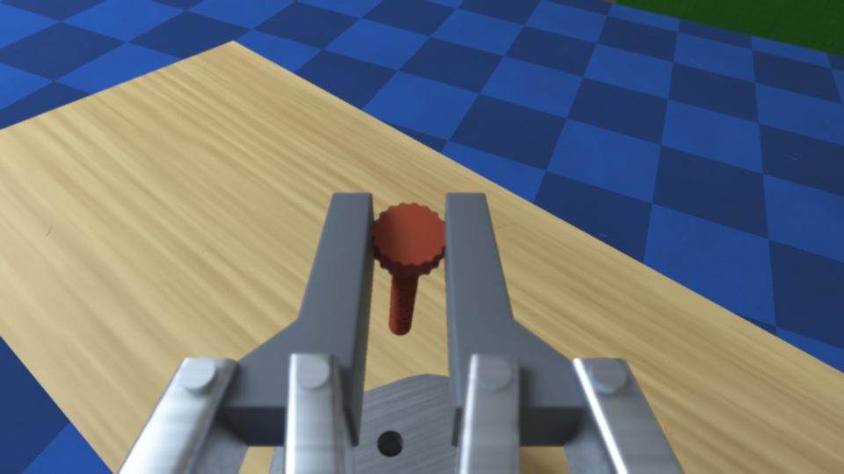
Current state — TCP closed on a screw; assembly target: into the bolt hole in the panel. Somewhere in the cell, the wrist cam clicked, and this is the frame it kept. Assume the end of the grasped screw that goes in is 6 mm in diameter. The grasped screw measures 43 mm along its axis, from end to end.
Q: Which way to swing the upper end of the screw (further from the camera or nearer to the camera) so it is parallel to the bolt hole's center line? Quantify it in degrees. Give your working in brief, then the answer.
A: If it were straight, the screw would be seen about 34° from end-on
It's seen about 24° from end-on
Its upper end leans 34 - 24 = 10° nearer to the camera, so its tip points further from the camera
=> Further, 10 deg
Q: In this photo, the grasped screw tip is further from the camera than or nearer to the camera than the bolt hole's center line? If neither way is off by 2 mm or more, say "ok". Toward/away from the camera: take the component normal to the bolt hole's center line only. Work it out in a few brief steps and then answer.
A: Tip at (399,325), bolt hole at (390,443)
Gap along the axis ≈ 34.2 mm
Pushed straight in, it lands at (394,388)
Its miss has a component of 55.3 px further from the camera
Scale that way ≈ 3.27 px/mm
Offset = 55.3 / 3.27 = 16.9 mm
=> Further
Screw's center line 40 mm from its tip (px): (409,241)
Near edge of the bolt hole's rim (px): (389,457)
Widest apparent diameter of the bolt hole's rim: 27 px
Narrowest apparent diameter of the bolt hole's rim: 26 px
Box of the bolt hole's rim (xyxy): [377, 430, 403, 457]
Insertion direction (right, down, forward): [-0.08, 0.68, 0.72]
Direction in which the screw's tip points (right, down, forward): [-0.08, 0.55, 0.83]
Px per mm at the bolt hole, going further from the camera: 3.5
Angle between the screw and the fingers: 80 deg
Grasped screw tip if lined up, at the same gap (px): (395,386)
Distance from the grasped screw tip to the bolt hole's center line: 16.9 mm
